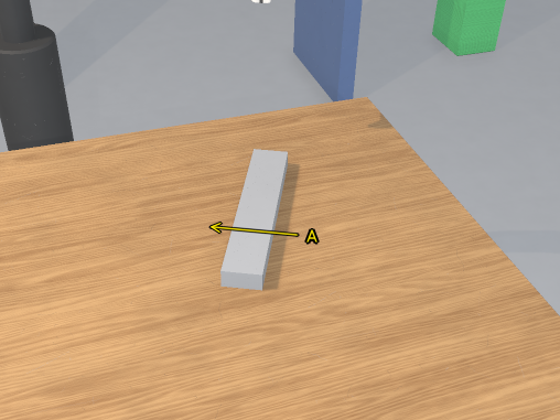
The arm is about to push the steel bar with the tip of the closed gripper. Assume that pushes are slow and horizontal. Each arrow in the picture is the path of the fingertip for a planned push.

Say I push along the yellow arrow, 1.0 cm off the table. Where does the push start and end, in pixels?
From (297, 234) to (211, 226)

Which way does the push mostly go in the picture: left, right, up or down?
left

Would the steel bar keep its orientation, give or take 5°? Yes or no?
No
